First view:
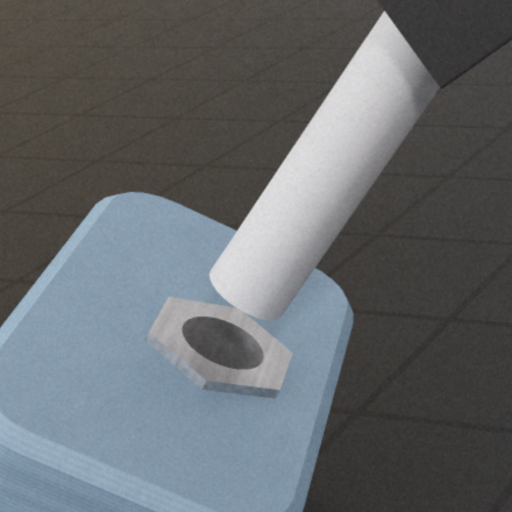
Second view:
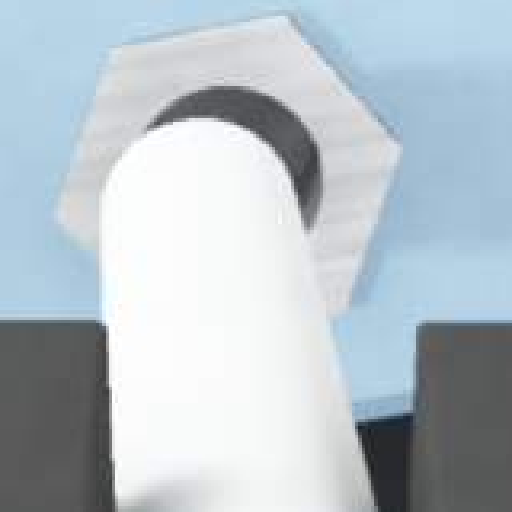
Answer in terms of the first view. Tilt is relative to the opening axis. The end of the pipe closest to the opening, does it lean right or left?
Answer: It leans left.
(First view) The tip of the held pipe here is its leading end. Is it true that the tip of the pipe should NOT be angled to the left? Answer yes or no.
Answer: yes
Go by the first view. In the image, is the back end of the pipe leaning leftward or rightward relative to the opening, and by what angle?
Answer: Rightward, 7°
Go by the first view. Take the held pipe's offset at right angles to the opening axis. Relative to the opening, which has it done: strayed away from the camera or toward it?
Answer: toward
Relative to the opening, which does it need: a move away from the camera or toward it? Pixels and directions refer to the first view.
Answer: away
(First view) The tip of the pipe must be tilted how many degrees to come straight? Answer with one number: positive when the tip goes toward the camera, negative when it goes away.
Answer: -3°
